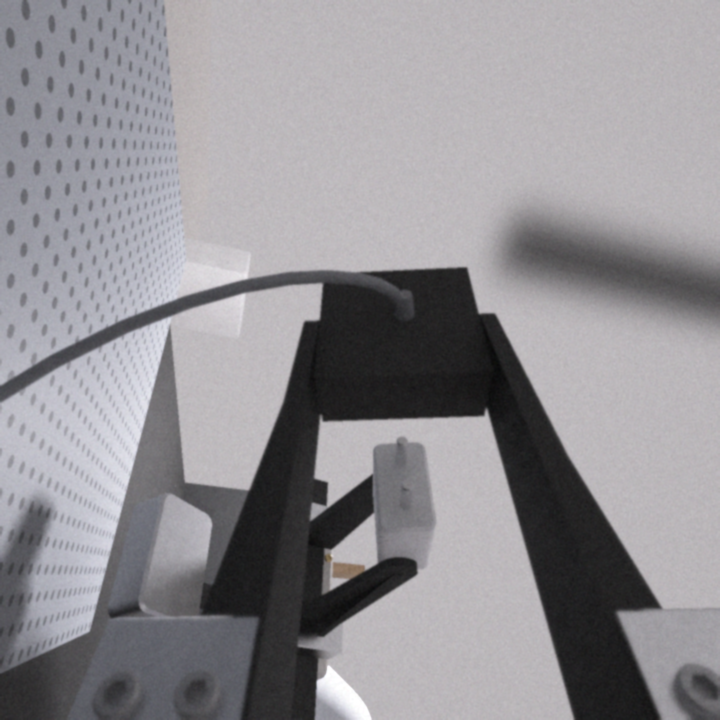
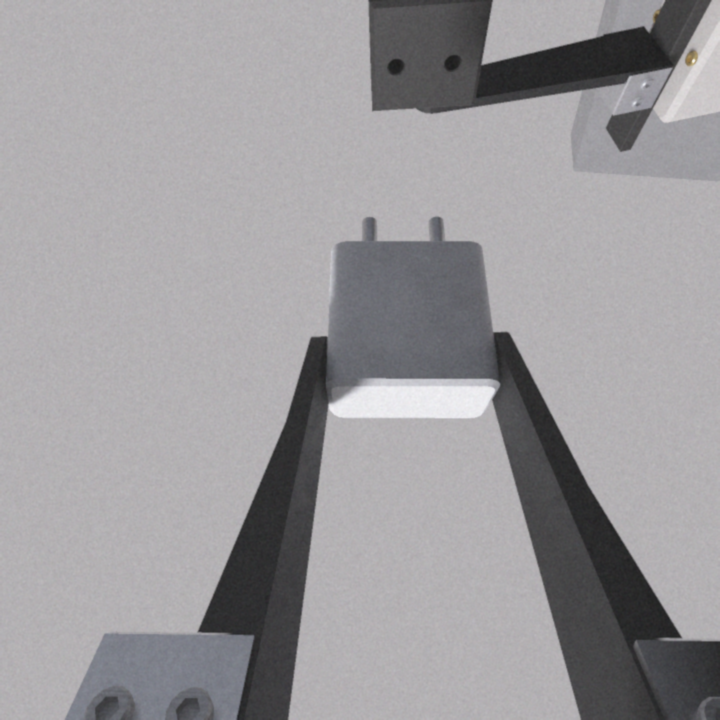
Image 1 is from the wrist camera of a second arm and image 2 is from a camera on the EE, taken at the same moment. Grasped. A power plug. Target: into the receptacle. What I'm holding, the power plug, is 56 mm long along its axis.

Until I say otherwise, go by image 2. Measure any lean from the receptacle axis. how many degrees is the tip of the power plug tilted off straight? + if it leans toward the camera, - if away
-2°
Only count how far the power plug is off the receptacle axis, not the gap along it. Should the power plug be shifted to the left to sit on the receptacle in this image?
No
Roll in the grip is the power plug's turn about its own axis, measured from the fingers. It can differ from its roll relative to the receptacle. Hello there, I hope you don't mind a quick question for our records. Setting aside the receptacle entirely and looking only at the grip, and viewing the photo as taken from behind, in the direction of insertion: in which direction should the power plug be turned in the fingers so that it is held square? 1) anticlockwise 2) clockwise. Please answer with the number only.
1
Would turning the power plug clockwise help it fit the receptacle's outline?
No.
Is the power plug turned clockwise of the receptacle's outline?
Yes.
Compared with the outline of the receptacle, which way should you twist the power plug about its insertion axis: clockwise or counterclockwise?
Twist it counterclockwise.
